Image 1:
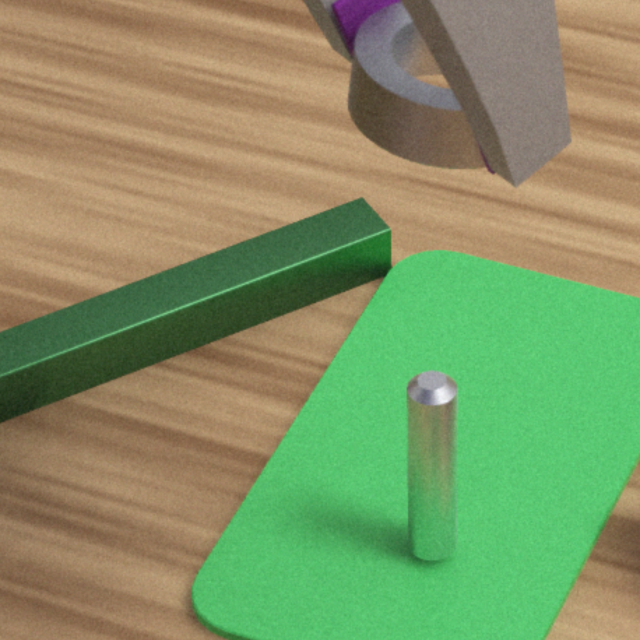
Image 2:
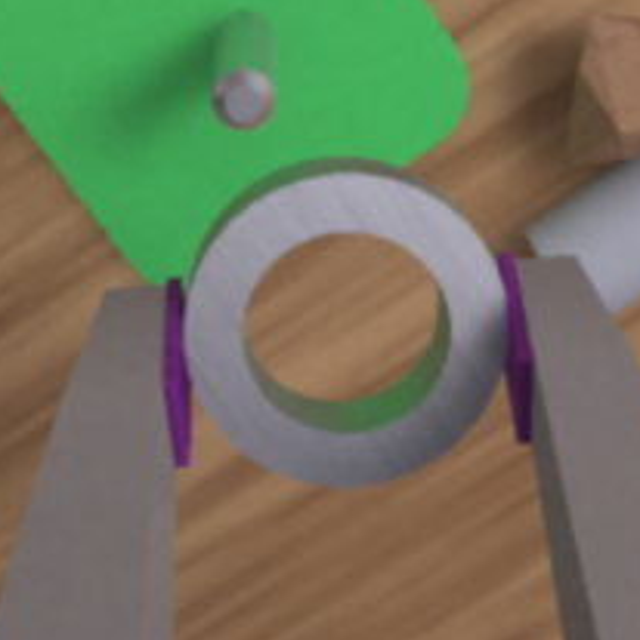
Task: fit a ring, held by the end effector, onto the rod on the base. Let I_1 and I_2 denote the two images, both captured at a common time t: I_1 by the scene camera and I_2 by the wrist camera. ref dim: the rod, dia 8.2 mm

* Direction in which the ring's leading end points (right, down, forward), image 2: [-0.03, -0.23, 0.97]
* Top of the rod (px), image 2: (243, 104)
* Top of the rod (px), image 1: (432, 380)
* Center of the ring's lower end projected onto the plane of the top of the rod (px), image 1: (446, 421)
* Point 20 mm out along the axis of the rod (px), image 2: (242, 148)
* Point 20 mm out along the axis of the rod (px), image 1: (431, 286)
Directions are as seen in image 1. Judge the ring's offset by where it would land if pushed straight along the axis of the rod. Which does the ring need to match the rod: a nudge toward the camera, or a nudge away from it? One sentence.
It needs a nudge away from the camera.
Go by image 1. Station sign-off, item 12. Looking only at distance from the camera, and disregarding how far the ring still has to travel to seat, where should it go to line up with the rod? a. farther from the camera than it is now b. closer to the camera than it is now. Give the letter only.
a
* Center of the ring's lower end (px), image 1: (447, 111)
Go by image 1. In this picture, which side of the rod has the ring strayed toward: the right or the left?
It has strayed toward the right.
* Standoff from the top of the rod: 62 mm
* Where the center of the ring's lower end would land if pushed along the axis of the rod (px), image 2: (317, 130)
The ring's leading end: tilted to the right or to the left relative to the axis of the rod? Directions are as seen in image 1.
Left
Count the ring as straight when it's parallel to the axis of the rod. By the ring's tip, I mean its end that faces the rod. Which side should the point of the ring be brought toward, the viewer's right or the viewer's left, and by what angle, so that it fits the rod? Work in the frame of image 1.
The viewer's right, 7°
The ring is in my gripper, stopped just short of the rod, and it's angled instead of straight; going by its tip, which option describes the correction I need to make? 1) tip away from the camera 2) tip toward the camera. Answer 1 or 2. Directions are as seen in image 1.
1
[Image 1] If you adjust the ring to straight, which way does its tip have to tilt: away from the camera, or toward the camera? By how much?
Away from the camera, 3 degrees
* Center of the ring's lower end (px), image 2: (339, 306)
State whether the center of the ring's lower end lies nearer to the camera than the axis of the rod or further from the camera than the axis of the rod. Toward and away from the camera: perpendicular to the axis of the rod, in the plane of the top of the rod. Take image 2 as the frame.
Further
